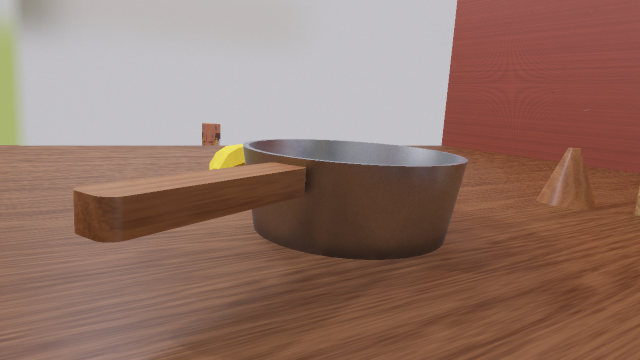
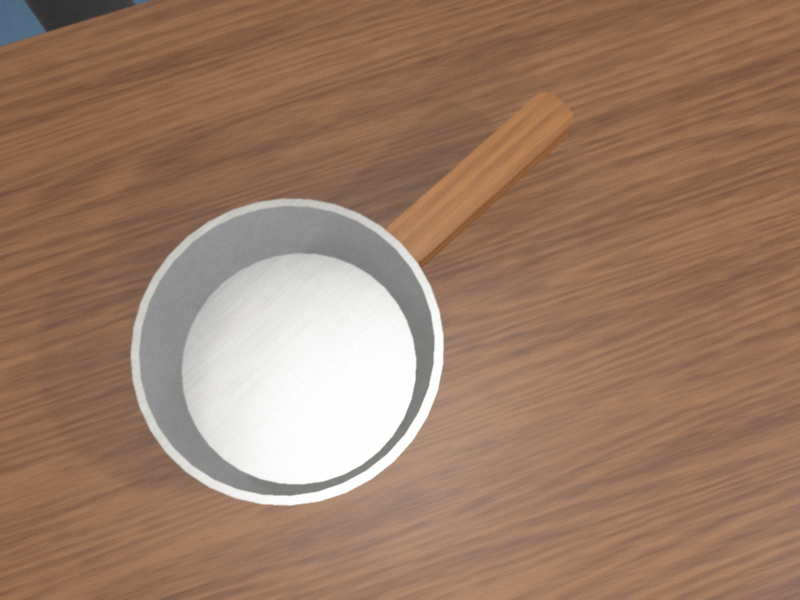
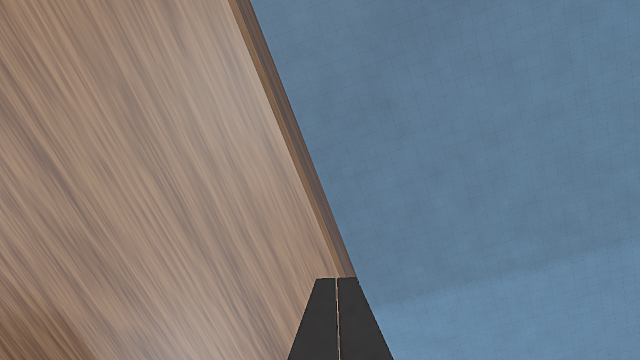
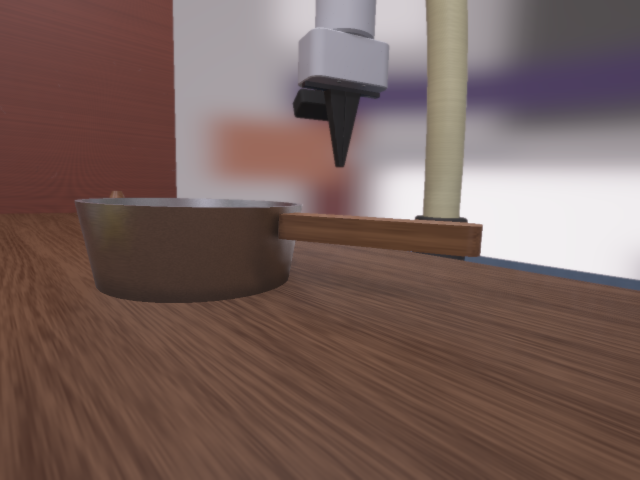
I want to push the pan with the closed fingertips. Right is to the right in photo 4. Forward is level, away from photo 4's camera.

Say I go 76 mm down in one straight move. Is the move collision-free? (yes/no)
yes
